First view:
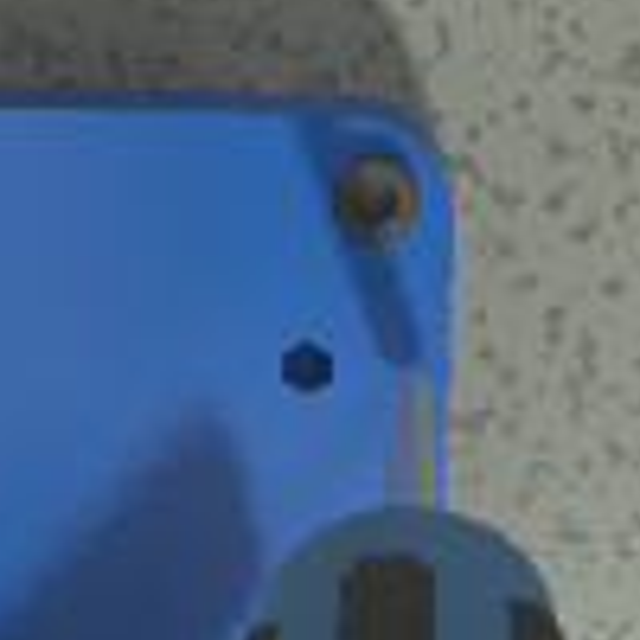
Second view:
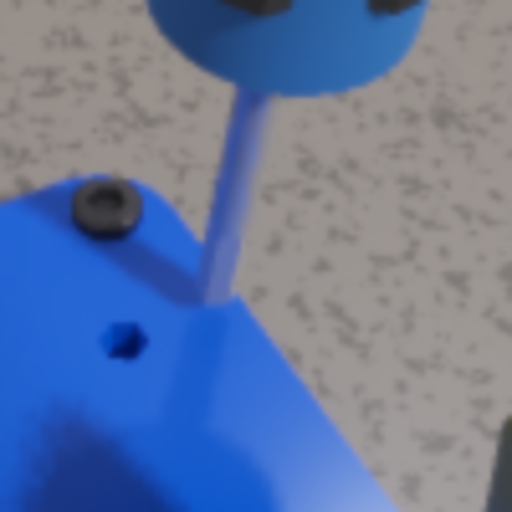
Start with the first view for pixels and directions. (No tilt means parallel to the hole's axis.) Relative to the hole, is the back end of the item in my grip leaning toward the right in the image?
Yes
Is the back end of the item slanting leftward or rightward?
It slants rightward.
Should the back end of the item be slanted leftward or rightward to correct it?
It should be slanted leftward.
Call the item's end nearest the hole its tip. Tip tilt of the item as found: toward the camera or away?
As found, the tip is tilted 5° toward the camera.
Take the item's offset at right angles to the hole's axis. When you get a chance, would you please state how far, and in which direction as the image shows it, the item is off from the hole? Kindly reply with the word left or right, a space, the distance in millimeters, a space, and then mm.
right 8.1 mm
